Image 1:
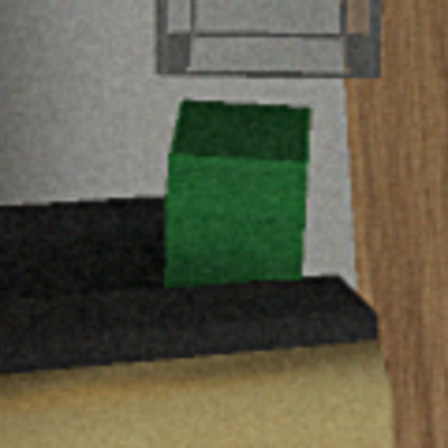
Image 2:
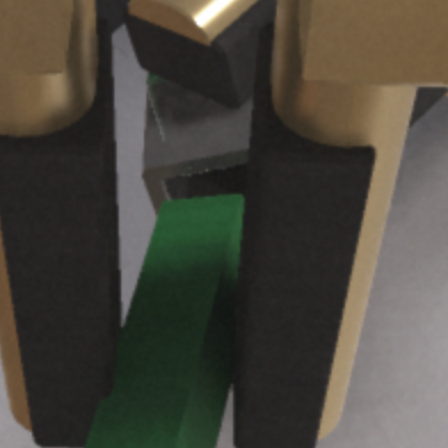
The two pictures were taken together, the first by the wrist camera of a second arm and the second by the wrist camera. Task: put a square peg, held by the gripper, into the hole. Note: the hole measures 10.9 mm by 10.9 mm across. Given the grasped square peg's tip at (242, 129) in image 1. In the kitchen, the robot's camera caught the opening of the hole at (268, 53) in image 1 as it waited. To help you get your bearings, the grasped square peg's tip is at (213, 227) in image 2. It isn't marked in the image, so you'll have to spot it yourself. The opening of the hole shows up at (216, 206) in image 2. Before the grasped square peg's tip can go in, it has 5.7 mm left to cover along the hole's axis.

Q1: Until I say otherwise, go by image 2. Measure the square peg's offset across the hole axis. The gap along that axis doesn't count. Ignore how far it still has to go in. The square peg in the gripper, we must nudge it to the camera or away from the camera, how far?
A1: Away from the camera, 2 mm.
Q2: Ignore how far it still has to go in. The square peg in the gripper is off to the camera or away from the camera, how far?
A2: To the camera, 2 mm.
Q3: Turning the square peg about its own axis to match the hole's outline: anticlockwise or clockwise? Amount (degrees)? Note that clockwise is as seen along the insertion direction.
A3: 2° clockwise
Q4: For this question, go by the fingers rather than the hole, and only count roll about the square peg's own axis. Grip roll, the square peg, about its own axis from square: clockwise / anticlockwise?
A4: anticlockwise
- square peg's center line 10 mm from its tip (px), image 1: (237, 248)
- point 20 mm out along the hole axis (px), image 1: (265, 313)
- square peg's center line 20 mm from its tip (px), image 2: (179, 351)
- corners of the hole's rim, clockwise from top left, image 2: (163, 181), (249, 164), (266, 230), (185, 245)
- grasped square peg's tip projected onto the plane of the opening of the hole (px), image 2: (213, 195)
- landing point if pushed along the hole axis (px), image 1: (243, 53)
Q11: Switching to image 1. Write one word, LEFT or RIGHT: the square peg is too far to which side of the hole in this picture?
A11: LEFT
